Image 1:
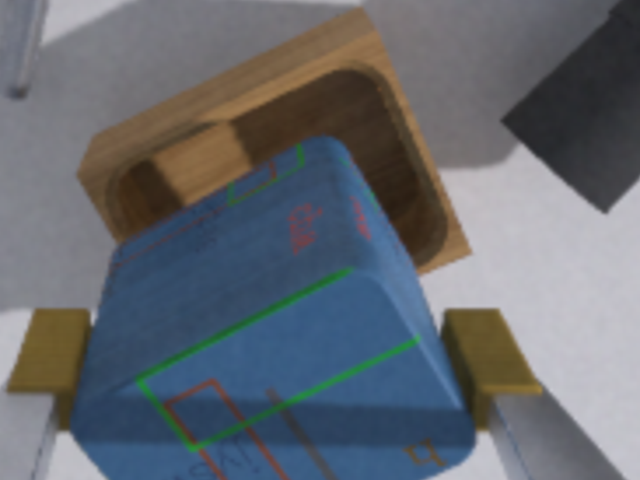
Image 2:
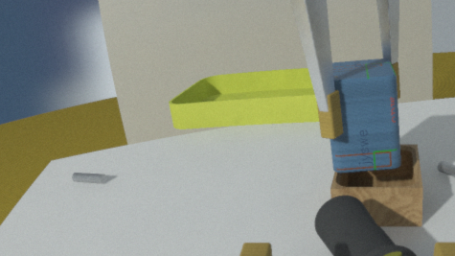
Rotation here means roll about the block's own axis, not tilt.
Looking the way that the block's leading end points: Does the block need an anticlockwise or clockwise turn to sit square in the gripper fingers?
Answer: clockwise
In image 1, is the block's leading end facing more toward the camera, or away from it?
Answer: away
